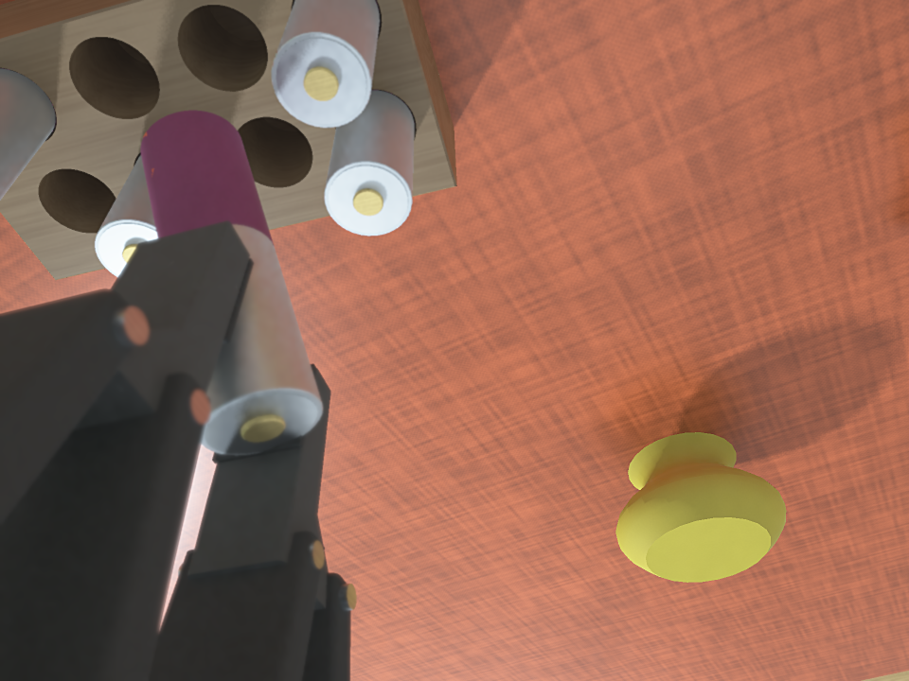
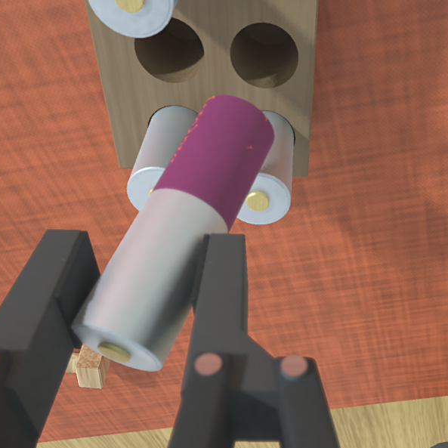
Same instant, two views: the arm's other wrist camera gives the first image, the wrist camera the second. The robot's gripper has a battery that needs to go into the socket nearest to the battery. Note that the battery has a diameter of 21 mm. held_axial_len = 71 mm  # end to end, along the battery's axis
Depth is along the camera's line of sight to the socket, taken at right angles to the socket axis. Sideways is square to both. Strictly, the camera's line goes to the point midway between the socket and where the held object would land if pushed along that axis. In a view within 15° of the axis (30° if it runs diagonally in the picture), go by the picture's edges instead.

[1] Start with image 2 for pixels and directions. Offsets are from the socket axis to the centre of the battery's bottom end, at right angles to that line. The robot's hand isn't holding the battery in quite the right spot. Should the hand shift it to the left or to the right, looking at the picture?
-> It should shift it to the right.
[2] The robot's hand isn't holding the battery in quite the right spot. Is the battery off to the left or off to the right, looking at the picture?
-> It's off to the left.
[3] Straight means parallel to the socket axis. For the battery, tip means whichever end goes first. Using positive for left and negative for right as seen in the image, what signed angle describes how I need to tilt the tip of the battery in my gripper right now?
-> 15°
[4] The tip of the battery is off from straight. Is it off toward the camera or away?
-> toward
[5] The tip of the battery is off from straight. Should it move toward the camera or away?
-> away
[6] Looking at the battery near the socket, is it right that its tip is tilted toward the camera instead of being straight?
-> Yes
